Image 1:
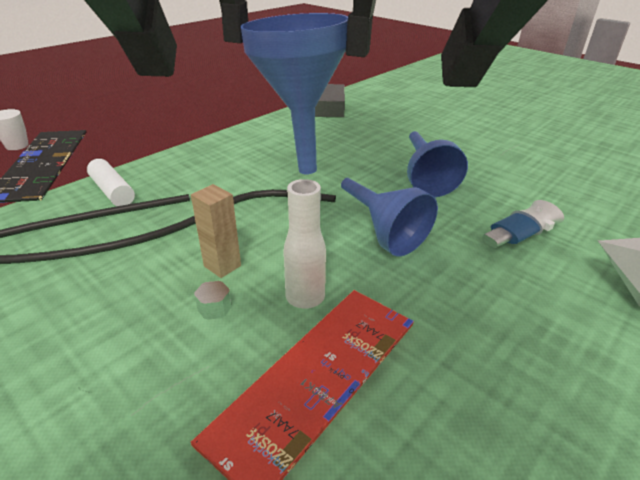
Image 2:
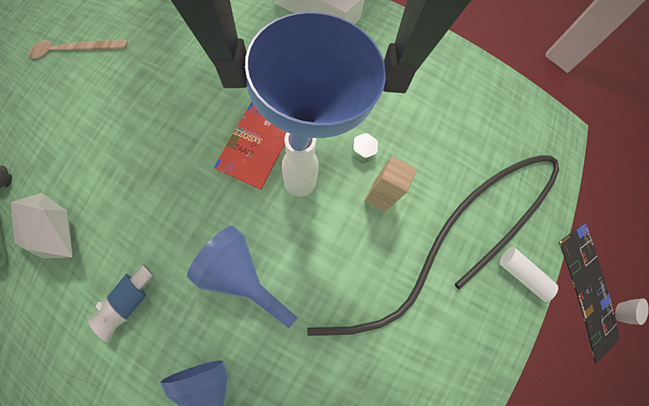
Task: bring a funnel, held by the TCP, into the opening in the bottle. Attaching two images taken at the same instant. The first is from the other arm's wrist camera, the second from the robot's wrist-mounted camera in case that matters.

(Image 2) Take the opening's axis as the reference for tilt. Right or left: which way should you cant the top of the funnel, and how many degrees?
Left, 5 degrees
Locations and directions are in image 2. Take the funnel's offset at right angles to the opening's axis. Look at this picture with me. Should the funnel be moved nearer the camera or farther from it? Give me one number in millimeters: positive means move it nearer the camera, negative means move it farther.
-5.4 mm
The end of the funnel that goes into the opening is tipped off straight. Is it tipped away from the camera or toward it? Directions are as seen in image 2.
away
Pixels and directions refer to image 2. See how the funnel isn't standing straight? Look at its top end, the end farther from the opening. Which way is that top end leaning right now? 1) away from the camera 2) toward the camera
2
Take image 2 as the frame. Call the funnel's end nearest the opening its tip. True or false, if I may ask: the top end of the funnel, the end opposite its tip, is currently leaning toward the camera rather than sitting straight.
True
